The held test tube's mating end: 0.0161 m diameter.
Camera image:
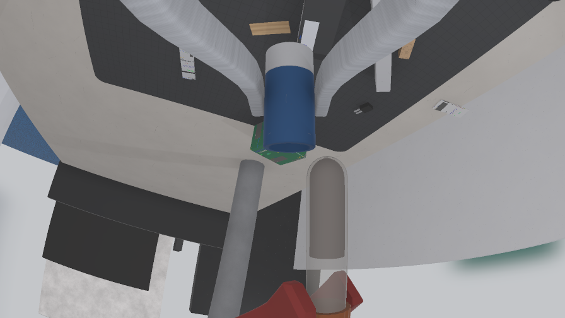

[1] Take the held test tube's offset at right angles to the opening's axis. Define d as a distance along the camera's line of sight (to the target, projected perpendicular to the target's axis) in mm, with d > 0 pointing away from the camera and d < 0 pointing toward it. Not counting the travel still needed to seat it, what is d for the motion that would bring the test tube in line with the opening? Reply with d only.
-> 4
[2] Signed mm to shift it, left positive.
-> 15 mm
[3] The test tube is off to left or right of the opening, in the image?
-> Right
